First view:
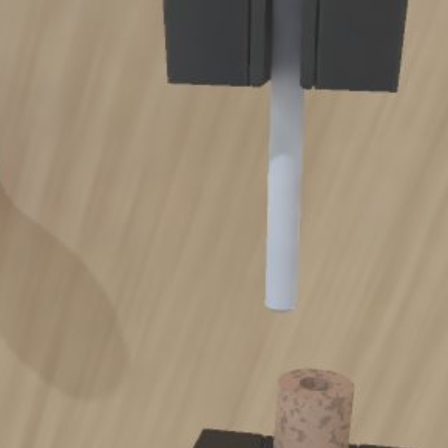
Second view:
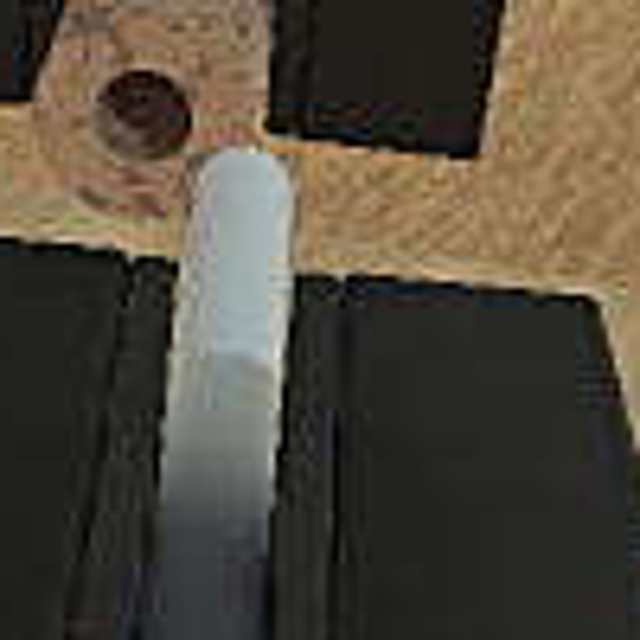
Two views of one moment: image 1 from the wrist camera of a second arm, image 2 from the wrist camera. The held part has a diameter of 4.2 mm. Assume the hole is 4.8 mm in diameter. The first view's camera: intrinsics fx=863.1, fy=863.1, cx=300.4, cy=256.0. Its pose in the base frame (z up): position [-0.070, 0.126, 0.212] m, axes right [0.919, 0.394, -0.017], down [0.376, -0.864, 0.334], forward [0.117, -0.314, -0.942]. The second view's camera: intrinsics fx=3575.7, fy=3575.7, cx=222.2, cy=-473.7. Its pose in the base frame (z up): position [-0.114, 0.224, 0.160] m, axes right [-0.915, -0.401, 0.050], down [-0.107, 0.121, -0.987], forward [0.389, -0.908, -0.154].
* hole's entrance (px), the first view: (316, 383)
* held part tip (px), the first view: (280, 309)
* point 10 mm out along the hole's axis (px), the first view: (322, 315)
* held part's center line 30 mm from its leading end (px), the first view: (287, 78)
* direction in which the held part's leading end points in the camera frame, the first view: [-0.03, 0.96, 0.26]
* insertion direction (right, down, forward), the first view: [-0.08, 0.96, 0.27]
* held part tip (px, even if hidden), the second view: (244, 185)
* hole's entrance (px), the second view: (142, 117)
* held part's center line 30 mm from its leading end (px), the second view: (212, 522)
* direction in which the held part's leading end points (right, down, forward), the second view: [0.04, -0.22, 0.97]
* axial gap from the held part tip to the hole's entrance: 11.0 mm
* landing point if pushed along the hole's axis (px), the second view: (264, 92)
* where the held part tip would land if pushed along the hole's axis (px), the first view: (274, 385)
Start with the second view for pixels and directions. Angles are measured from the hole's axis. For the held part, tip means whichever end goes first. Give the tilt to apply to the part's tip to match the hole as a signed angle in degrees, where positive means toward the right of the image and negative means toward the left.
+3°
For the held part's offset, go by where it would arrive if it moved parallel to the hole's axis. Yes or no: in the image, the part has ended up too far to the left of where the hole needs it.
No
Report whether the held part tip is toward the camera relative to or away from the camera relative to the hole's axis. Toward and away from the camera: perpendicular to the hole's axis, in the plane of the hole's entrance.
toward
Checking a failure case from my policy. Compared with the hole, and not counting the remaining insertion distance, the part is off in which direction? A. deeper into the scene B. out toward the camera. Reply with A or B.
B
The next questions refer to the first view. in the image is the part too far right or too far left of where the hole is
too far left
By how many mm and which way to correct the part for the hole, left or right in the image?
5.7 mm right
